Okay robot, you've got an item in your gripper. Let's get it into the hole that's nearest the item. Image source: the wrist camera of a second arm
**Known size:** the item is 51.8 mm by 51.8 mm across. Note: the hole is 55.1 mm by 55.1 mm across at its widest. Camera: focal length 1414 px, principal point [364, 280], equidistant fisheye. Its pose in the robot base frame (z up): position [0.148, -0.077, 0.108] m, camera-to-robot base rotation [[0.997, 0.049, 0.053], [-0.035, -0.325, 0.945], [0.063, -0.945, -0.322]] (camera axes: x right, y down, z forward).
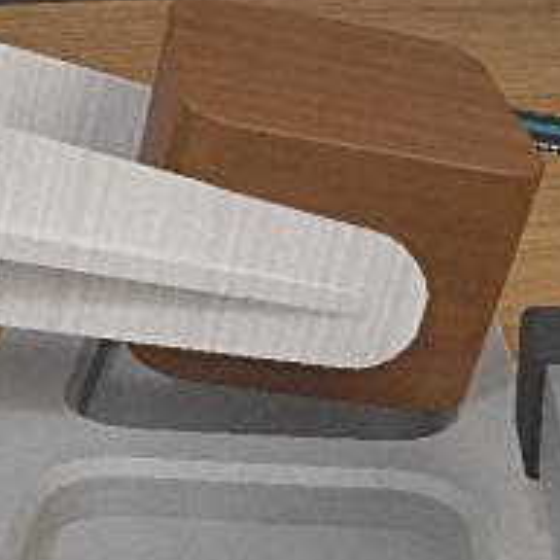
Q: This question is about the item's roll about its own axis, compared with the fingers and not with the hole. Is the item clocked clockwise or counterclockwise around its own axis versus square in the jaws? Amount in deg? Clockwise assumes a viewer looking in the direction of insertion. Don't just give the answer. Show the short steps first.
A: Across its bottom, its midline runs from [123, 280] to [441, 328]
Square in the fingers, that would run from [123, 279] to [442, 329]
So it's rolled about 1° counterclockwise
=> 1° counterclockwise
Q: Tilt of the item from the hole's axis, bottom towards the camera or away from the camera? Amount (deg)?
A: 9° away
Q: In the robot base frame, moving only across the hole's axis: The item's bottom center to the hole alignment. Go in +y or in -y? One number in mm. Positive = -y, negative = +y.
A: 0.0
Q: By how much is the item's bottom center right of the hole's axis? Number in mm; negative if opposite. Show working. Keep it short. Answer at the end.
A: Bottom at [286, 305], hole at [265, 356]
Gap along the axis ≈ 8.8 mm
Pushed straight in, it lands at [283, 357]
Its miss has a component of 18.8 px right
Scale that way ≈ 6.29 px/mm
Offset = 18.8 / 6.29 = 3.0 mm
=> 3.0
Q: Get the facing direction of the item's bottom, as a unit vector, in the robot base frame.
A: [-0.19, 0.16, -0.97]
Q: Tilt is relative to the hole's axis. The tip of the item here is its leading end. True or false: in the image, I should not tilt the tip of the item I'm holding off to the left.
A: True
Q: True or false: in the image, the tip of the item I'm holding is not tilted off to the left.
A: False
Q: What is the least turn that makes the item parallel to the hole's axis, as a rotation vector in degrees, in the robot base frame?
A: [-9, -11, 0]
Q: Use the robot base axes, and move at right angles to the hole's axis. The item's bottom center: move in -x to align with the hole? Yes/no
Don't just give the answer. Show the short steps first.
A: Move right ≈ -3.0 mm, along [1.00, 0.01, 0.00]
Move away from the camera ≈ 0.0 mm, along [-0.01, 1.00, 0.00]
x: -3.0 × 1.0 + 0.0 × -0.01 = -3.0 mm
=> Yes
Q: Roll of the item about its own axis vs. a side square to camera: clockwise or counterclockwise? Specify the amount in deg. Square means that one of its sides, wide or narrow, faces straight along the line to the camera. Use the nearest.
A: 14° counterclockwise
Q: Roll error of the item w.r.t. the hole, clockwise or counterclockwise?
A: Counterclockwise
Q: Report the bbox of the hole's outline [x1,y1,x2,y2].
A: [65, 290, 453, 437]
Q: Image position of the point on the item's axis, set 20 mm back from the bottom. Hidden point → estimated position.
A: [316, 192]
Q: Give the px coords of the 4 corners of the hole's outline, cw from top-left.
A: [115, 290], [424, 305], [453, 437], [65, 419]
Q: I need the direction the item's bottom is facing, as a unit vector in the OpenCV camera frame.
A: [-0.25, 0.86, 0.45]
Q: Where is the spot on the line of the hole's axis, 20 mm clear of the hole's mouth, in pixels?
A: [270, 236]
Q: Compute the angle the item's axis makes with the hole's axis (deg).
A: 14
